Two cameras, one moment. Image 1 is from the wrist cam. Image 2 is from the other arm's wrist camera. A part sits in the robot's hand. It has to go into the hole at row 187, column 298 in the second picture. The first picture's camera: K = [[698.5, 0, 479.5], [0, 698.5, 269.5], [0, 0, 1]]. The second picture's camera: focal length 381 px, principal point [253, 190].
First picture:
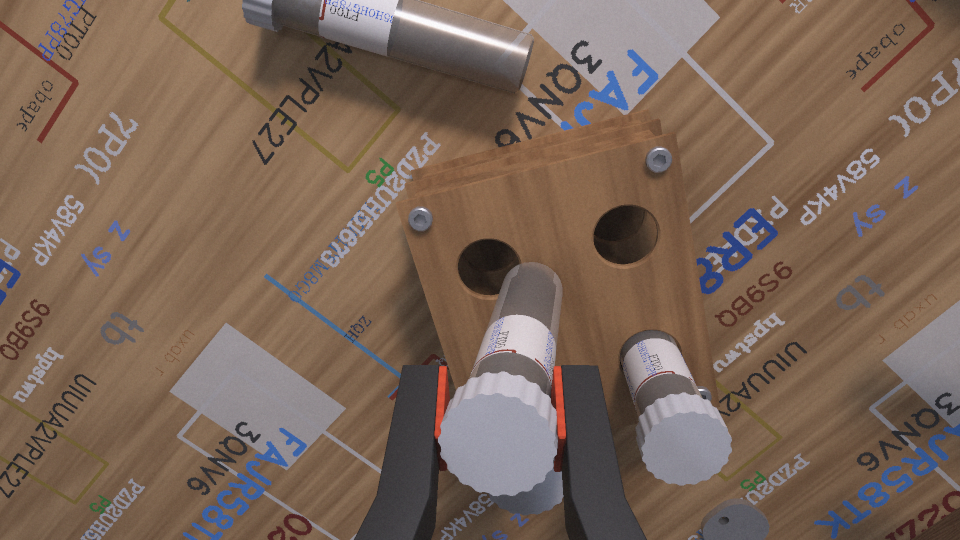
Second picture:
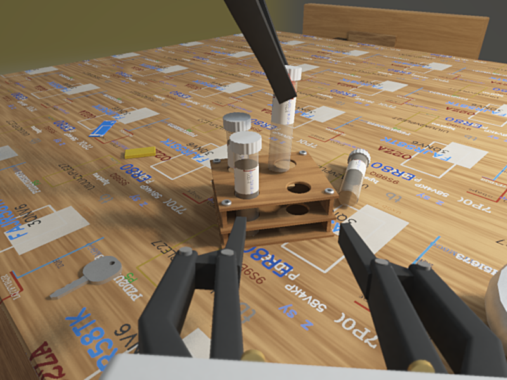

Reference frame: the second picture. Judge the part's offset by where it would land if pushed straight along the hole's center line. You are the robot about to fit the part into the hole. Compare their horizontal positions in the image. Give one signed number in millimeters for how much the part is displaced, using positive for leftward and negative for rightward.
+15.8 mm
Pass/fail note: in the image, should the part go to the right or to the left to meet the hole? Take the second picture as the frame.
To the right
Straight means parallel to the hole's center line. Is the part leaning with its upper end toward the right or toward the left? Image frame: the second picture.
Its upper end is leaning toward the right.
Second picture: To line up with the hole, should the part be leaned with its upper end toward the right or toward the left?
Its upper end should be leaned toward the left.
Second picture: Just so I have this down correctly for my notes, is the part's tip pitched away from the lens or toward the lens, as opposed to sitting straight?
Toward
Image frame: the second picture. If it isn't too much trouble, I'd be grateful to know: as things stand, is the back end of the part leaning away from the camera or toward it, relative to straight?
Away
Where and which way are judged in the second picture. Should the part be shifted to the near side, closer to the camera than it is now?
Yes
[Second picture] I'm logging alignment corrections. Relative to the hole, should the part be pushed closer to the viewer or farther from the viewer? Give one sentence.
It should be pushed closer to the viewer.
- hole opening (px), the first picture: [626, 237]
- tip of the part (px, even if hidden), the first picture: [532, 289]
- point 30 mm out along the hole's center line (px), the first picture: [647, 281]
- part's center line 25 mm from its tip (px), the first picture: [524, 325]
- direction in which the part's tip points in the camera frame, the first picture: [0.15, -0.33, 0.93]
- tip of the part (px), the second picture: [278, 169]
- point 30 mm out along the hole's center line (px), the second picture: [300, 150]
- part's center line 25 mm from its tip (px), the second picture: [280, 138]
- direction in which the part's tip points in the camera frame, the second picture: [-0.05, 0.91, 0.41]
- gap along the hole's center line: 1.2 mm
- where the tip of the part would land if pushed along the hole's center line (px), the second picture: [278, 170]
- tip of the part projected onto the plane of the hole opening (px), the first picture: [532, 287]
